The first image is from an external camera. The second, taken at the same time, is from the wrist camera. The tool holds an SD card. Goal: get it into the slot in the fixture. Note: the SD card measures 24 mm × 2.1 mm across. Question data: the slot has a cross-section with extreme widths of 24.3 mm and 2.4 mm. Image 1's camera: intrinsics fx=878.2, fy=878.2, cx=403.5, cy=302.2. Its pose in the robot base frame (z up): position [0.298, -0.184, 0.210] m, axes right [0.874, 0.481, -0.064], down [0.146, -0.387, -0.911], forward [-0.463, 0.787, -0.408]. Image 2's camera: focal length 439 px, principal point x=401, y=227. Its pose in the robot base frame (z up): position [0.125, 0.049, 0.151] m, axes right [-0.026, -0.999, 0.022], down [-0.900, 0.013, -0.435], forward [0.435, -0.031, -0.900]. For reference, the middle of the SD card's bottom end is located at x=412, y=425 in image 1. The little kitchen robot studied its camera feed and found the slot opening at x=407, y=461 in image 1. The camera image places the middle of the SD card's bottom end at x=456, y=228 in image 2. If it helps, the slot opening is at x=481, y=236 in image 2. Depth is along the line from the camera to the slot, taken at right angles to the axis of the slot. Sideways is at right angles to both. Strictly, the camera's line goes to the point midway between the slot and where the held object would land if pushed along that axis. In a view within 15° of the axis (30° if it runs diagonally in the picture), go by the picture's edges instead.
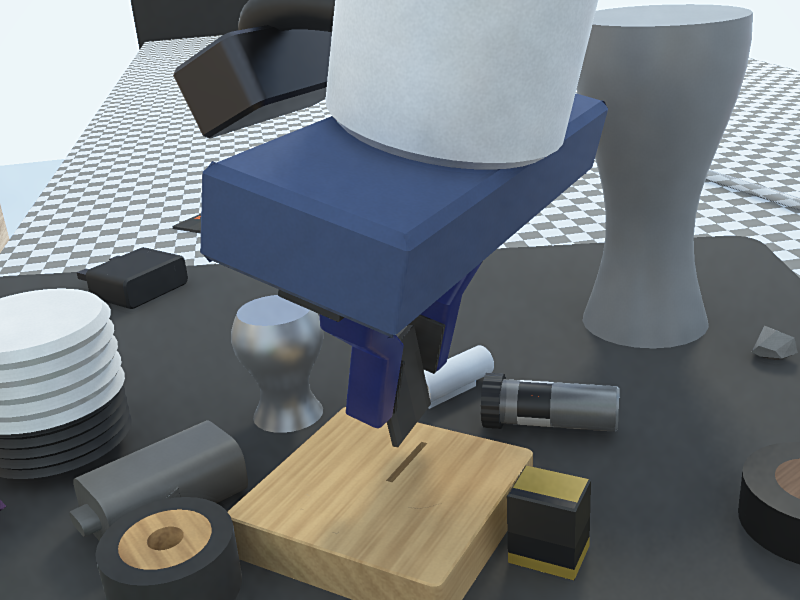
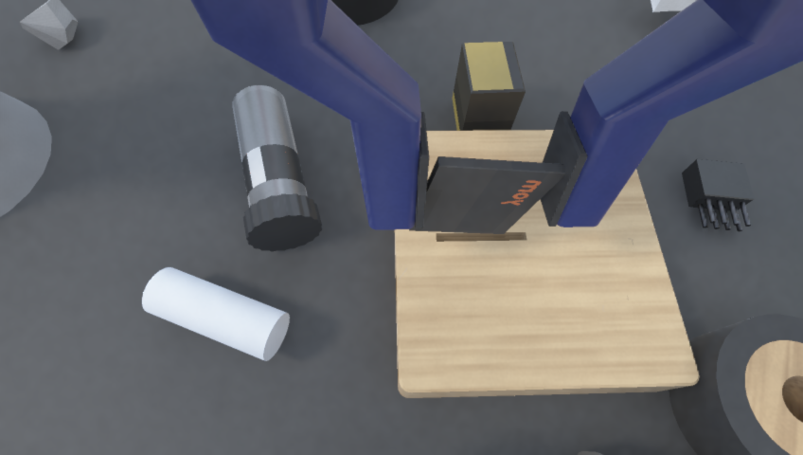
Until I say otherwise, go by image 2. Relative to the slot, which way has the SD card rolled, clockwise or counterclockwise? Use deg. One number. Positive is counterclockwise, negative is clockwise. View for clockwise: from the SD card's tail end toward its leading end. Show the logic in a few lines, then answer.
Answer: Across its leading end, its midline runs from x=408, y=227 to x=503, y=230
Matched to the slot, that would run from x=408, y=227 to x=503, y=230
So it's rolled about 0°
So: 0
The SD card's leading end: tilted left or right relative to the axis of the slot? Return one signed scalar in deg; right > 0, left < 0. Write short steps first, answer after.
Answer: Leading end at x=456, y=228
30 mm back along its center line: x=499, y=170
If it were straight, that would be at x=478, y=159
The difference has a component of 23.7 px right
At about 5.45 px/mm, that's 23.7 / 5.45 = 4.3 mm
Its tail end leans asin(4.3 / 30) = 8° that way, so its leading end points left
So: -8
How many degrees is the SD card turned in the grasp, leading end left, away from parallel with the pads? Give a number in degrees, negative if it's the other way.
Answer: 7
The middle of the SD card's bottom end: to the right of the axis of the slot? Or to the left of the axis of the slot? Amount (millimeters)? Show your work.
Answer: Leading end at x=456, y=228, slot at x=481, y=236
Gap along the axis ≈ 8.8 mm
Pushed straight in, it lands at x=452, y=243
Its miss has a component of 24.9 px left
Scale that way ≈ 3.79 px/mm
Offset = 24.9 / 3.79 = 6.6 mm
So: 6.6 mm left
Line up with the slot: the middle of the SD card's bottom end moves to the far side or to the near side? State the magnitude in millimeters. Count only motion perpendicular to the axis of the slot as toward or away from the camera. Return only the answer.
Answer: 4.9 mm to the far side
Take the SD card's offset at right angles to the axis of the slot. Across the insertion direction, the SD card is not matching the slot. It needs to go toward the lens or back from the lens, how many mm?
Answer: Back from the lens, 4.9 mm.
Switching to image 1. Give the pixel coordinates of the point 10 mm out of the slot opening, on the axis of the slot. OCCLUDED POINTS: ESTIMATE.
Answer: x=405, y=435
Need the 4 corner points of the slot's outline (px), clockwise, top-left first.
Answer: x=421, y=441, x=427, y=443, x=392, y=482, x=385, y=480
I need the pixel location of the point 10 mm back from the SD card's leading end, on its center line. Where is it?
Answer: x=406, y=400
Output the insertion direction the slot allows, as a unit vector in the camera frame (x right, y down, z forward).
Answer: [0.06, 0.91, 0.41]
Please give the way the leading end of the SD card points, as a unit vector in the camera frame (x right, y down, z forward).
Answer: [0.19, 0.86, 0.47]
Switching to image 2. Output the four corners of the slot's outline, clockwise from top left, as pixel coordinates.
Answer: x=435, y=233, x=525, y=232, x=527, y=240, x=436, y=241
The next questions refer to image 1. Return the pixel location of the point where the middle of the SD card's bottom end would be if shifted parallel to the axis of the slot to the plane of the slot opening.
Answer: x=414, y=447
